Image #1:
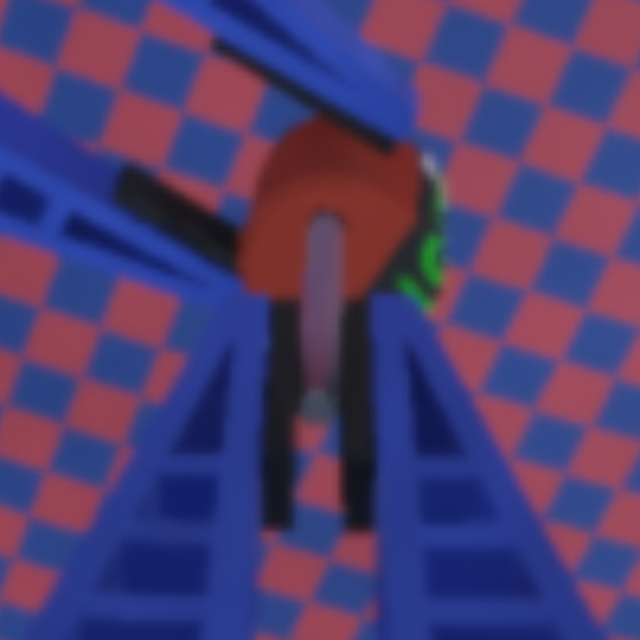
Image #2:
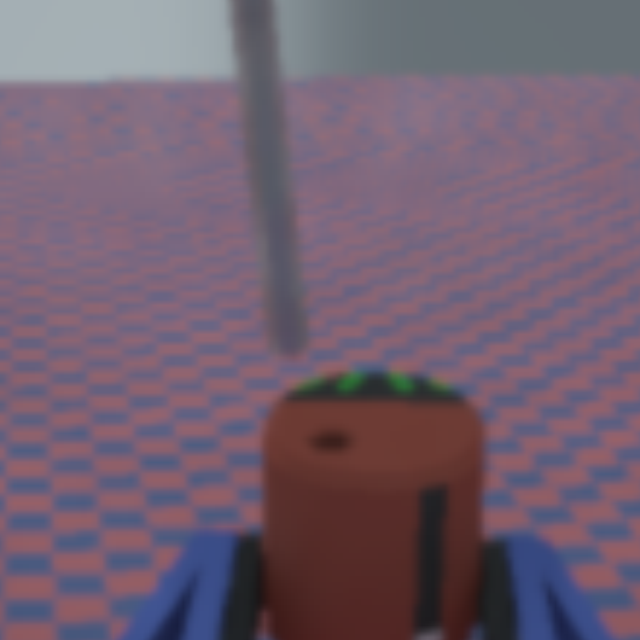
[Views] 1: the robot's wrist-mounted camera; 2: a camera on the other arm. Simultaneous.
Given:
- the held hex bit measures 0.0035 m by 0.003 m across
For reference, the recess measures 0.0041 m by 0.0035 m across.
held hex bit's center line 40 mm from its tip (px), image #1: (318, 397)
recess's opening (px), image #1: (326, 226)
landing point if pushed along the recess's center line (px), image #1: (332, 193)

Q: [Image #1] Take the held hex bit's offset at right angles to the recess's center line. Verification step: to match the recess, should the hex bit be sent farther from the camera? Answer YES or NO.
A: YES

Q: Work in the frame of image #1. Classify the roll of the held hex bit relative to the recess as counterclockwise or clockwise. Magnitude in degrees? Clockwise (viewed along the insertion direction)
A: Can't tell exactly from this view: probably between 25.0° clockwise and 19.0° counterclockwise. A closer look or another angle would help.

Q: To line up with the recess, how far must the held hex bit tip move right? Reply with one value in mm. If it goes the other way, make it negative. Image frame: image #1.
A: 0
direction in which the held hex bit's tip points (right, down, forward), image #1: [0.02, -0.18, 0.98]
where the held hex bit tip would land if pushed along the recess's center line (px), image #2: (289, 445)

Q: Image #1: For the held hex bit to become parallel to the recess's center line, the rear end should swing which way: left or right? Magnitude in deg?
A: left, 2.5°
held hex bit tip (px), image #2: (289, 351)
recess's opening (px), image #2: (330, 439)
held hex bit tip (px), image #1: (326, 228)
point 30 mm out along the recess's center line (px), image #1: (301, 362)
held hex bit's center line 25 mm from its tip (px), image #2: (257, 53)

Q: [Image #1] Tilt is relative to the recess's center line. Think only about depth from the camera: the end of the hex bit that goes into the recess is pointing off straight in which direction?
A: Away from the camera

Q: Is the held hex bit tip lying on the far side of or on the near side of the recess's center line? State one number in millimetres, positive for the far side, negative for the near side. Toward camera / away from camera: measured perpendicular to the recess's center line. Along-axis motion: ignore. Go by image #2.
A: -1

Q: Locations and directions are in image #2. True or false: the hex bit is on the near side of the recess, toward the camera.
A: True

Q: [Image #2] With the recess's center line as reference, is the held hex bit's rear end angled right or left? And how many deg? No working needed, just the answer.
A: left, 5.8°

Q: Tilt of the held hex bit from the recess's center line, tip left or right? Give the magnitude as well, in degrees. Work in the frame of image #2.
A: right, 5.8°
